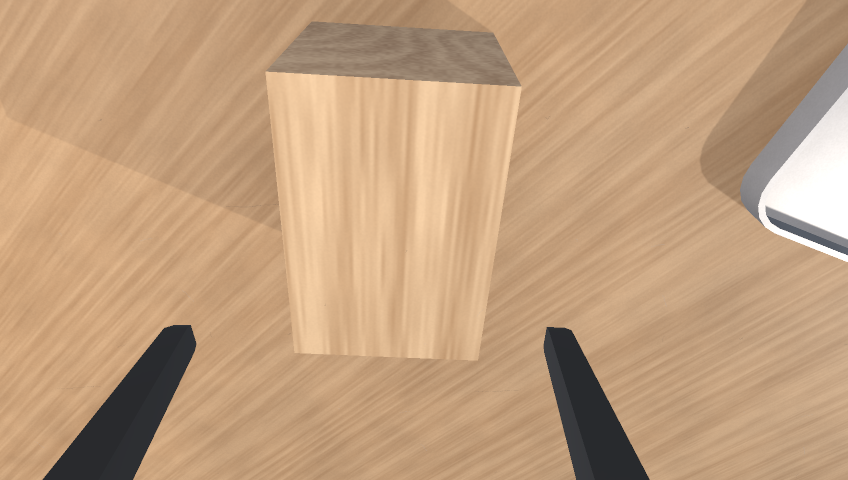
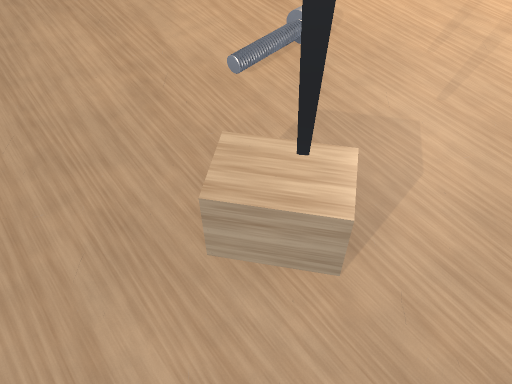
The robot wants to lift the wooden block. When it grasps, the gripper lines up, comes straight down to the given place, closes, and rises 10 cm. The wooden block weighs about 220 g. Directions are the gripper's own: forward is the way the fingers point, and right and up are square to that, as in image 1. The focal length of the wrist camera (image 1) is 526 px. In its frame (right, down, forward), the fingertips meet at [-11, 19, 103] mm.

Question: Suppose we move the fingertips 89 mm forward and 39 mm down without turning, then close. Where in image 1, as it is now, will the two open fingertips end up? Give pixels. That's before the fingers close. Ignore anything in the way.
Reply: [303, 247] and [485, 248]

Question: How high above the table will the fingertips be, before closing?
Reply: 26 mm

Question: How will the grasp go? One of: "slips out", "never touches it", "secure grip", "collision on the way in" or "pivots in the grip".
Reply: secure grip
